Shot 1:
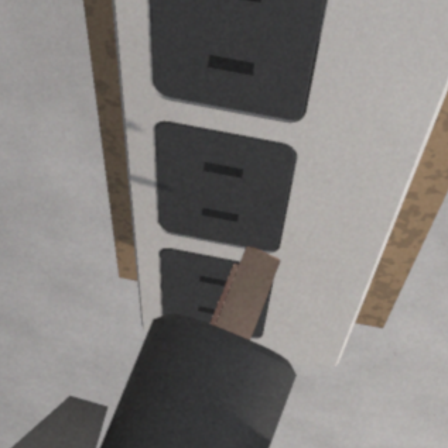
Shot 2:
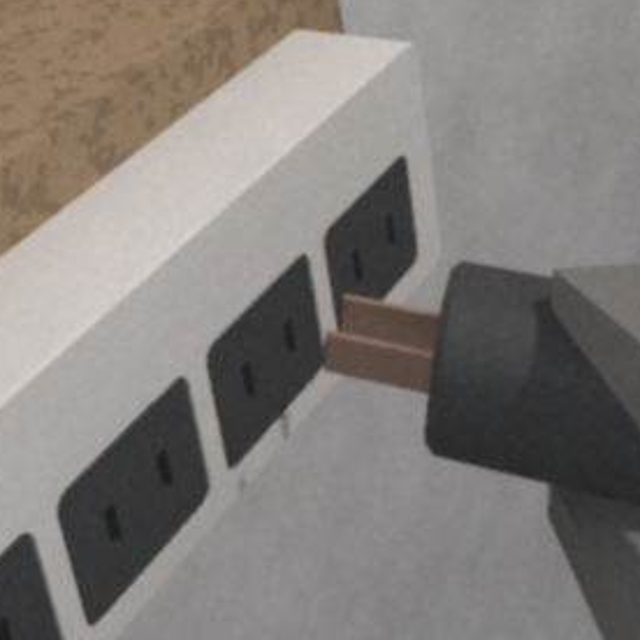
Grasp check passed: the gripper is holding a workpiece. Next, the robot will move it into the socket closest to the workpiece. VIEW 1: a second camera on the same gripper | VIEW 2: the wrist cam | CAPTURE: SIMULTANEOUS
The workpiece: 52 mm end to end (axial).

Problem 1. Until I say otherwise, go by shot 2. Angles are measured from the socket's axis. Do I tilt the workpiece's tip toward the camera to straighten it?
No.

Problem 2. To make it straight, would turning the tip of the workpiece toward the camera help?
No

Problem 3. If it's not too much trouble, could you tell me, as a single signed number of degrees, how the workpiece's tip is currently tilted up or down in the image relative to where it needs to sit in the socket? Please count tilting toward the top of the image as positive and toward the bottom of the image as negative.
-5.0°

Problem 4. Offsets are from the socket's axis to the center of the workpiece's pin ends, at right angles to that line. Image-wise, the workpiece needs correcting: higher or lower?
Lower

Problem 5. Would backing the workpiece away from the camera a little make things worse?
No

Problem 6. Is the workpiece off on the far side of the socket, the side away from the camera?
No
